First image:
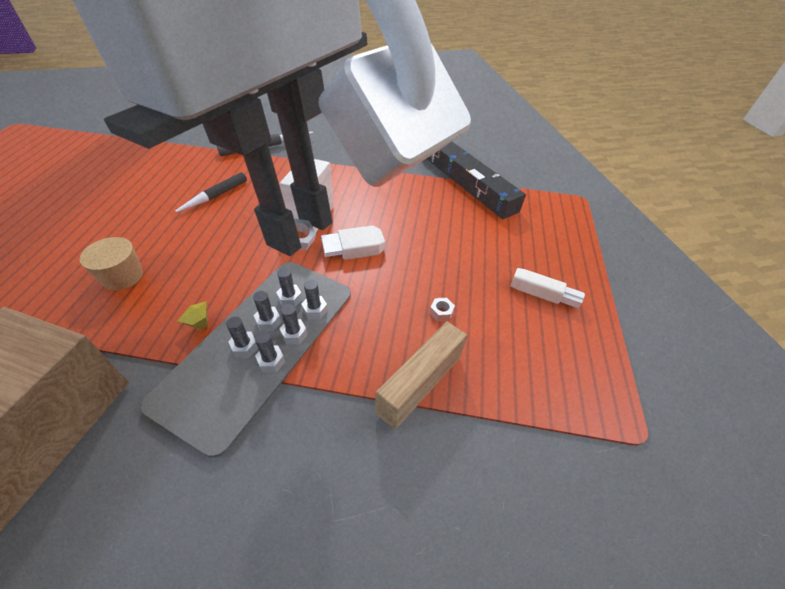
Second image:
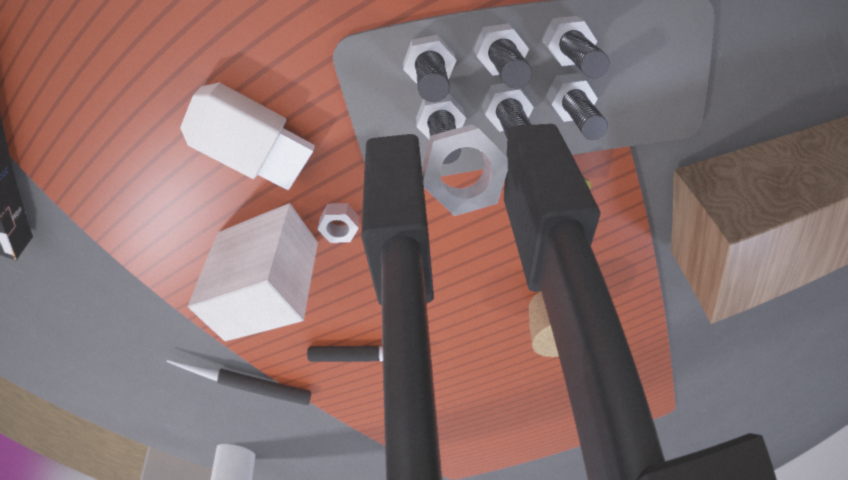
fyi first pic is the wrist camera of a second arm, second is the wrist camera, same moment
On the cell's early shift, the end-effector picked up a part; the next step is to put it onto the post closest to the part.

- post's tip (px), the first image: [310, 284]
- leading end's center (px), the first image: [299, 238]
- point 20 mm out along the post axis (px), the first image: [307, 263]
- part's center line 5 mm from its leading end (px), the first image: [300, 234]
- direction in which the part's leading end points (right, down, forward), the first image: [-0.30, 0.41, 0.86]
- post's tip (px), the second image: [433, 88]
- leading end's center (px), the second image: [460, 164]
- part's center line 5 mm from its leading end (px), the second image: [463, 169]
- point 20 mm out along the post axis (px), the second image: [438, 116]
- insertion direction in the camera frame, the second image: [-0.05, -0.66, 0.75]
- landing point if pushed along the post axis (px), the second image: [444, 87]
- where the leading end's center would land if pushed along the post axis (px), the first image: [307, 286]
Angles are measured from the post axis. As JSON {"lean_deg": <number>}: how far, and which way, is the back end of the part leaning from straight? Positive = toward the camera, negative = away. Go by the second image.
{"lean_deg": 21}
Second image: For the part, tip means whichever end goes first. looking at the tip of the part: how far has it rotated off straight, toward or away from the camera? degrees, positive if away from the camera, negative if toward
+21°
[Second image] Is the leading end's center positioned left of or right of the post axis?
right
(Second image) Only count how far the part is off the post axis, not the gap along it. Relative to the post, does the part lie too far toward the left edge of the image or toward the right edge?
It lies too far toward the right edge.
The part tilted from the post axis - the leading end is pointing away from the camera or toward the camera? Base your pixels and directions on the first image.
away
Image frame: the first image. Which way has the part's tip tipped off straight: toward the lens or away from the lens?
Away from the lens, by 18°.
